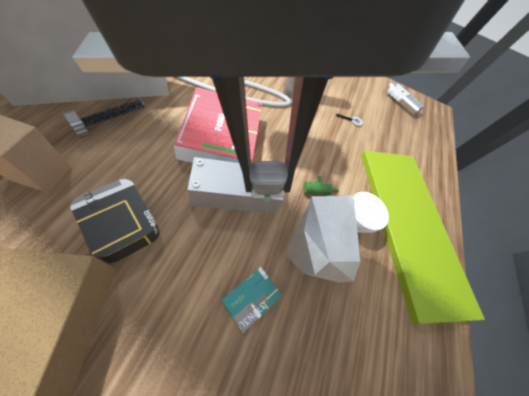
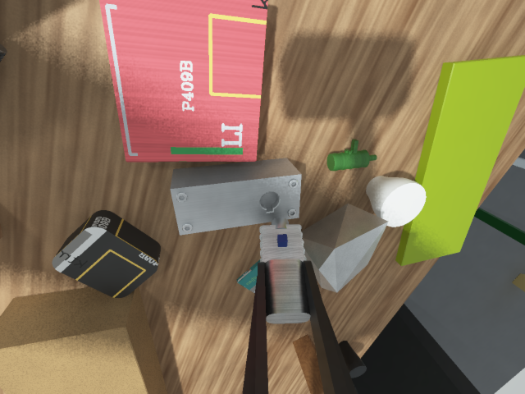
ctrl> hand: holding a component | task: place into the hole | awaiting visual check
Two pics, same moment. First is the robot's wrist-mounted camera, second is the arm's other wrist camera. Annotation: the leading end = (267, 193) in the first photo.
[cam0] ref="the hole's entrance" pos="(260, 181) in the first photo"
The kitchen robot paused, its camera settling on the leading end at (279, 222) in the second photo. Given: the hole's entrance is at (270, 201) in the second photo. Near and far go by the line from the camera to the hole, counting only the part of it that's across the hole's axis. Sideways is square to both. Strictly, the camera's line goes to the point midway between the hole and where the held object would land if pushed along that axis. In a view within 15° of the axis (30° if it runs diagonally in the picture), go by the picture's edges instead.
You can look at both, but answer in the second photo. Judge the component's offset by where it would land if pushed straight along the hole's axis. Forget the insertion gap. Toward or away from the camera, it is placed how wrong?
Too far away from the camera

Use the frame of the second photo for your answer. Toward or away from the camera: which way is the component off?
Away from the camera

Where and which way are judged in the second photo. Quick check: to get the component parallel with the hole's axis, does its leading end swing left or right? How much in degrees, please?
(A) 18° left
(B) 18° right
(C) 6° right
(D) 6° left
A

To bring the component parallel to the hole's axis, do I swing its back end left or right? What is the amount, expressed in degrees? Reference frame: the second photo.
18° right

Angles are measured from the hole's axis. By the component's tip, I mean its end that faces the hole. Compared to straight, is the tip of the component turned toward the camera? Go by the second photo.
Yes

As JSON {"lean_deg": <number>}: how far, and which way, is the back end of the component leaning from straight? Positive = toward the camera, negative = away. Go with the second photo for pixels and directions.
{"lean_deg": -12}

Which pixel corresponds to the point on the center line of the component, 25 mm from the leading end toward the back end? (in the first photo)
(267, 186)

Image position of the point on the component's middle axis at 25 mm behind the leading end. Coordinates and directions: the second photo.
(282, 256)

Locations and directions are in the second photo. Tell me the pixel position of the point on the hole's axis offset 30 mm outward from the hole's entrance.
(284, 227)

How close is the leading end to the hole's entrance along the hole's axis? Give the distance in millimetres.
4.8 mm

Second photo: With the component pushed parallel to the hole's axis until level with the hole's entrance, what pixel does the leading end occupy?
(277, 218)

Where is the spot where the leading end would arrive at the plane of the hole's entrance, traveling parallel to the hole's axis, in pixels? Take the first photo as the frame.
(266, 196)

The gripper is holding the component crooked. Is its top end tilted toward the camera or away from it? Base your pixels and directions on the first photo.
toward

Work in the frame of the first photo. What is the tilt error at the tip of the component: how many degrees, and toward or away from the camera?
20° away from the camera
